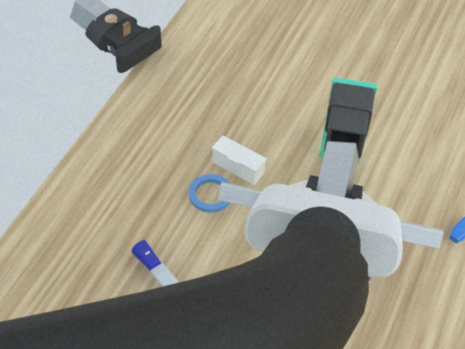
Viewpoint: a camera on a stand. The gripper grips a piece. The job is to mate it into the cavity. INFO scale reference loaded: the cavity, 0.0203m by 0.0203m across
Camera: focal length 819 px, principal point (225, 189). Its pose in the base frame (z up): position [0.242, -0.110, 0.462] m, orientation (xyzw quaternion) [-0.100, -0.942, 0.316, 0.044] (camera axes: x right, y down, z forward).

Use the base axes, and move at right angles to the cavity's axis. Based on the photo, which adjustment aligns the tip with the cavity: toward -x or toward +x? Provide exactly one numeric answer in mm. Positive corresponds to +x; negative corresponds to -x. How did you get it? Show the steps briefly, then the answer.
Move to the right ≈ 0.1 mm, along [-0.91, 0.41, 0.03]
Move further from the camera ≈ 2.3 mm, along [-0.03, 0.01, -1.00]
x: 0.1 × -0.91 + 2.3 × -0.03 = -0.2 mm
Answer: -0.2
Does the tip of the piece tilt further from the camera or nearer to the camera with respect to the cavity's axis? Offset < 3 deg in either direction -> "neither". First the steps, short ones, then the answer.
If it were straight, the piece would be seen about 49° from end-on
It's seen about 55° from end-on
Its back end leans 55 - 49 = 6° further from the camera, so its tip points nearer to the camera
Answer: nearer
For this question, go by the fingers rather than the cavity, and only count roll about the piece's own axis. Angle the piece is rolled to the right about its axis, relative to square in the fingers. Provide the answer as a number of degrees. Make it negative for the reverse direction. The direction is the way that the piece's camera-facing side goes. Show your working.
Across its tip, its midline runs from (330, 149) to (356, 151)
Square in the fingers, that would run from (330, 147) to (356, 153)
So it's rolled about 13° to the left
Answer: -13
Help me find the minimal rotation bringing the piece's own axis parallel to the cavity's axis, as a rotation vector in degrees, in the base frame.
[5, -2, 3]
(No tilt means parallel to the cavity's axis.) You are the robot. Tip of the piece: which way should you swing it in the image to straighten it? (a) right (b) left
b
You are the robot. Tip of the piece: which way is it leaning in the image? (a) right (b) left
a
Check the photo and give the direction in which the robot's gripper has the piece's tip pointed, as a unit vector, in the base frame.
[-0.45, -0.89, 0.09]
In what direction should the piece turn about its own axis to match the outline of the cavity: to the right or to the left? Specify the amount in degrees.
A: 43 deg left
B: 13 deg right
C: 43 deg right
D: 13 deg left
B
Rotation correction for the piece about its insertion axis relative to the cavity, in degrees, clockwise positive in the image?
+13
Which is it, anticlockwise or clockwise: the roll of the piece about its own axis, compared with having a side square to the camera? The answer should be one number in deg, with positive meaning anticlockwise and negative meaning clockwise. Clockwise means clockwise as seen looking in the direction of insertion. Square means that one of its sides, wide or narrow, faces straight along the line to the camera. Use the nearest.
+13
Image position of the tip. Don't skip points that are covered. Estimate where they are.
(343, 150)
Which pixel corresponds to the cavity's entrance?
(344, 143)
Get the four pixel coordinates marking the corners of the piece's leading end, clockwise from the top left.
(328, 141), (355, 143), (357, 159), (331, 157)
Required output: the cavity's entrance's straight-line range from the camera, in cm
57.5 cm
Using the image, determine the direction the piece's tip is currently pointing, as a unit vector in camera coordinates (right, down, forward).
[0.25, -0.82, 0.51]
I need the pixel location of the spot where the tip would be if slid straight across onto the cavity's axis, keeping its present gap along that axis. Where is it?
(343, 152)
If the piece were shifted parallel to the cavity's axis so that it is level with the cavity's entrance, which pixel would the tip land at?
(344, 141)
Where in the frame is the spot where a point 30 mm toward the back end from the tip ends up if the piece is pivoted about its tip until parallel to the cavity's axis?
(337, 184)
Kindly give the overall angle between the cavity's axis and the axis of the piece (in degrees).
6 deg
